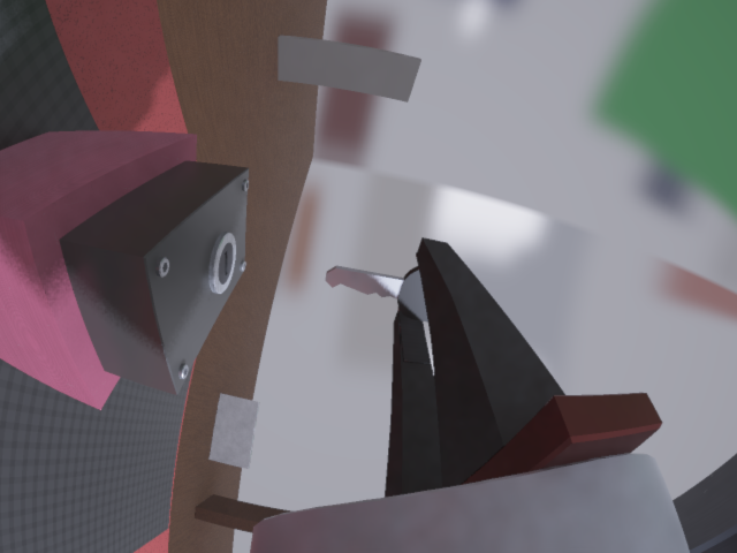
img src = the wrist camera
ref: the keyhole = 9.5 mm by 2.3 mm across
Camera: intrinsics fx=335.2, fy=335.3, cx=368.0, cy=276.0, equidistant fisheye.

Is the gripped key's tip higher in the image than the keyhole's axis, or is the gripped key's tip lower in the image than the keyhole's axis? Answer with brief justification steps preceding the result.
Tip at (325, 275), keyhole at (226, 263)
Gap along the axis ≈ 35.6 mm
Pushed straight in, it lands at (229, 258)
Its miss has a component of 5.5 px toward the top of the picture
Scale that way ≈ 2.83 px/mm
Offset = 5.5 / 2.83 = 1.9 mm
So: higher
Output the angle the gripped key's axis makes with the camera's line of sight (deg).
88
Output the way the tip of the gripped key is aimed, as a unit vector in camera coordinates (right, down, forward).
[-0.98, -0.18, -0.10]
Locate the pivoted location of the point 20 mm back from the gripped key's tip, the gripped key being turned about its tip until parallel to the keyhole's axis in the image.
(381, 285)
